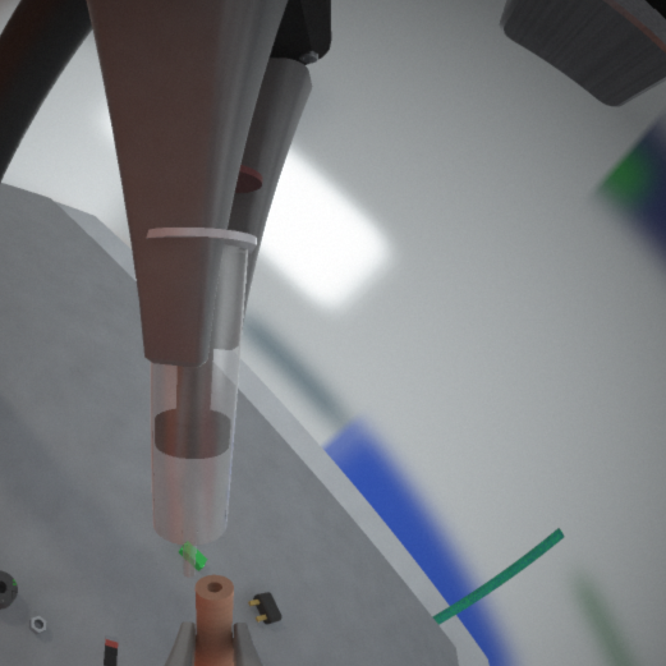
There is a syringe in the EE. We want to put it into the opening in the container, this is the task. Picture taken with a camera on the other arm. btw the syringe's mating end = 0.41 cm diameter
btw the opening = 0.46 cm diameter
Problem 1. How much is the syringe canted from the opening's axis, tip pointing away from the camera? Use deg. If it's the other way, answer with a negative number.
2.6
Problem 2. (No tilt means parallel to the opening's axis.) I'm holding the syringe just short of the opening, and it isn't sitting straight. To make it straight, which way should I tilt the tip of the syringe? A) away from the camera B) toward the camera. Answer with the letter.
B
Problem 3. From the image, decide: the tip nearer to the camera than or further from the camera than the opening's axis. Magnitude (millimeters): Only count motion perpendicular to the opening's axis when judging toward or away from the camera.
Further, 2.0 mm
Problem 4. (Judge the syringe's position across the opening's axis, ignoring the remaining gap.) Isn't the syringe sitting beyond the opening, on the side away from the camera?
Yes
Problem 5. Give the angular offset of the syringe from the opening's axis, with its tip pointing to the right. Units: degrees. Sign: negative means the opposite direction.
-2.4
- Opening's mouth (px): (214, 587)
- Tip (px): (189, 573)
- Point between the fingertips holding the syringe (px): (197, 354)
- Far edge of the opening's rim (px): (214, 582)
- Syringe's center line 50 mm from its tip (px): (193, 410)
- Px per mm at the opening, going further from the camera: 2.2
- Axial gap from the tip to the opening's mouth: 3.7 mm
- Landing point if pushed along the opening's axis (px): (189, 583)
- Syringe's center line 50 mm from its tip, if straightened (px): (184, 407)
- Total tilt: 3.5°
